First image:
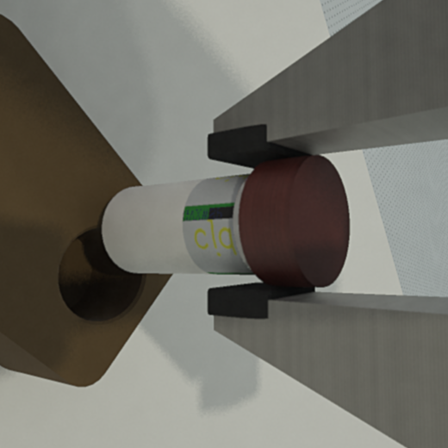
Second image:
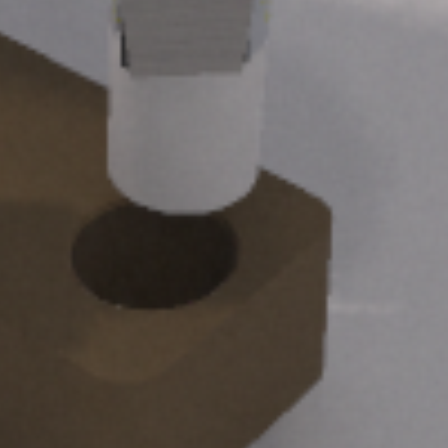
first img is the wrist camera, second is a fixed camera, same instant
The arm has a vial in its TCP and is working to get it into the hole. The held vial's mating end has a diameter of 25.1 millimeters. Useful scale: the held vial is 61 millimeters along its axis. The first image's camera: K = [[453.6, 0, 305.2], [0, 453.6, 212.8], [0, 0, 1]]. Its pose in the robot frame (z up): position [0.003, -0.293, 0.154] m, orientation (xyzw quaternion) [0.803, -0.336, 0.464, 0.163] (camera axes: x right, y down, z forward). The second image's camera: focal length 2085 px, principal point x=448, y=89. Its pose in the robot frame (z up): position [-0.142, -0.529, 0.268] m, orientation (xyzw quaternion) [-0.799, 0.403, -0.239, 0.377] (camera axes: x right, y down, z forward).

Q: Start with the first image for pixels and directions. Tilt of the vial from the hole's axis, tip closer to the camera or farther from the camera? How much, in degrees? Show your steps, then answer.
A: If it were straight, the vial would be seen about 38° from end-on
It's seen about 41° from end-on
Its back end leans 41 - 38 = 3° farther from the camera, so its tip points closer to the camera
=> 3° closer

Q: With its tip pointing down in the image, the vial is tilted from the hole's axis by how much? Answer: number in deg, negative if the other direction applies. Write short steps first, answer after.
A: Tip at x=137, y=229
50 mm back along its center line: x=281, y=222
If it were straight, that would be at x=277, y=223
The difference has a component of 0.7 px up in the image
At about 4.19 px/mm, that's 0.7 / 4.19 = 0.2 mm
Its back end leans asin(0.2 / 50) = 0° that way
=> 0

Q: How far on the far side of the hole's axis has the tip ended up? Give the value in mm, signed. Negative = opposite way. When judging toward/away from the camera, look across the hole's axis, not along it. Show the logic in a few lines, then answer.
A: The first image: tip at x=137, y=229, hole at x=105, y=273
The second image: tip at x=183, y=169, hole at x=153, y=250
Let g be the gap along the axis, d the offset away from the first image's camera, and s the offset downward in the first image
s ≈ -12.7 mm
In the first image it looks 7.3 mm out along the axis: 0.58 g + 0.82 d + 0.06 s = 7.3
In the second image it looks 13.4 mm out along the axis: 0.75 g + 0.02 d - 0.67 s = 13.4
Solving: g = 6.4 mm, d = 5.3 mm
=> +5.3

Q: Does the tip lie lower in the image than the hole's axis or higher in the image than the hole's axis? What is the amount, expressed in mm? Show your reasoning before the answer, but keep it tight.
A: Tip at x=137, y=229, hole at x=105, y=273
Gap along the axis ≈ 6.4 mm
Pushed straight in, it lands at x=123, y=230
Its miss has a component of 43.4 px up in the image
Scale that way ≈ 3.41 px/mm
Offset = 43.4 / 3.41 = 12.7 mm
=> 12.7 mm higher
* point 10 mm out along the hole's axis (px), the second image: x=152, y=204
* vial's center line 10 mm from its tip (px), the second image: x=185, y=123
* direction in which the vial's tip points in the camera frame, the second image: [-0.11, 0.80, 0.59]
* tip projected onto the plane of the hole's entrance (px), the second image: x=182, y=199
